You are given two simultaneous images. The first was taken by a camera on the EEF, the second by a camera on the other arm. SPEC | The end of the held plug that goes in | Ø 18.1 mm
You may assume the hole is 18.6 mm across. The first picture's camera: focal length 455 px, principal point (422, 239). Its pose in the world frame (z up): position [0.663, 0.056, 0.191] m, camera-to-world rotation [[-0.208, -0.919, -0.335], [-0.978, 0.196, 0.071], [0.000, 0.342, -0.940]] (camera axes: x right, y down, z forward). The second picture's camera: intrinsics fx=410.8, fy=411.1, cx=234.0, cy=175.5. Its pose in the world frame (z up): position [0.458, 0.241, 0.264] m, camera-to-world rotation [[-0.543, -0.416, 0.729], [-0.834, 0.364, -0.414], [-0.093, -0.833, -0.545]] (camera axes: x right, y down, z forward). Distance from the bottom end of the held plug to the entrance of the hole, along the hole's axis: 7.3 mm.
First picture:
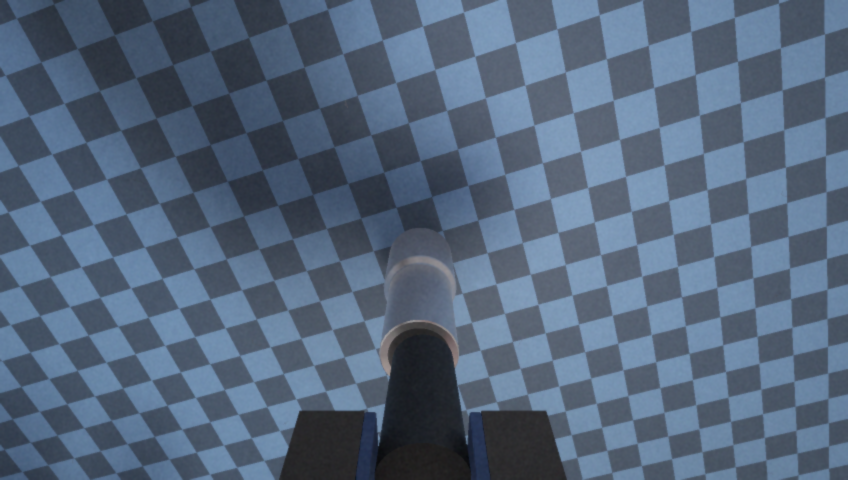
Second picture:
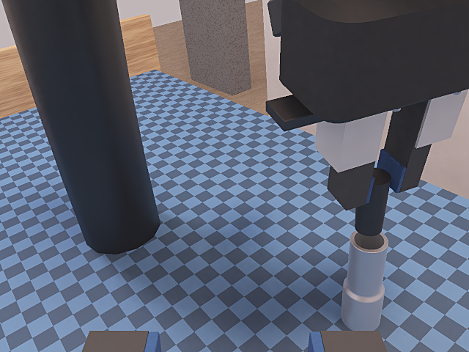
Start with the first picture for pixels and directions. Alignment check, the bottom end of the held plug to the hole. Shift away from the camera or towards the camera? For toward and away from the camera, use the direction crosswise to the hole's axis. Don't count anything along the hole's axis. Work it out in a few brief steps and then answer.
The first picture: tip at (422, 360), hole at (419, 355)
The second picture: tip at (368, 227), hole at (369, 239)
Let g be the gap along the axis, d the offset away from the first picture's camera, and s the offset to the right in the first picture
s ≈ 1.1 mm
In the first picture it looks 1.4 mm out along the axis: 0.56 g + 0.83 d - 0.01 s = 1.4
In the second picture it looks 7.6 mm out along the axis: 0.75 g - 0.51 d + 0.42 s = 7.6
Solving: g = 7.3 mm, d = -3.2 mm
Final answer: away
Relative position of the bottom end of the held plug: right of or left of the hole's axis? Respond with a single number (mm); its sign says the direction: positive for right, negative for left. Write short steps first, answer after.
Tip at (422, 360), hole at (419, 355)
Gap along the axis ≈ 7.3 mm
Pushed straight in, it lands at (422, 346)
Its miss has a component of 3.7 px right
Scale that way ≈ 3.4 px/mm
Offset = 3.7 / 3.4 = 1.1 mm
Final answer: +1.1
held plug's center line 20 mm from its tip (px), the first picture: (422, 411)
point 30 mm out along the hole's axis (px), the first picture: (418, 430)
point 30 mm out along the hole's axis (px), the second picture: (373, 202)
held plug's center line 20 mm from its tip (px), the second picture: (371, 202)
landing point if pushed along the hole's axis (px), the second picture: (367, 236)
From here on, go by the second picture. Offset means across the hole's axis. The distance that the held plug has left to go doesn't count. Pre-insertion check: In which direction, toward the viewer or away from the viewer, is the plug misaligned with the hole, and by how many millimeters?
Away from the viewer, 3.3 mm
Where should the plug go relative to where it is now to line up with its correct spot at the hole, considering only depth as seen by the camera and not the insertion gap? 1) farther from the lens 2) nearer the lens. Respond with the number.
2
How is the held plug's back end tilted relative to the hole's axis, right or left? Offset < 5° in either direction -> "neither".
neither
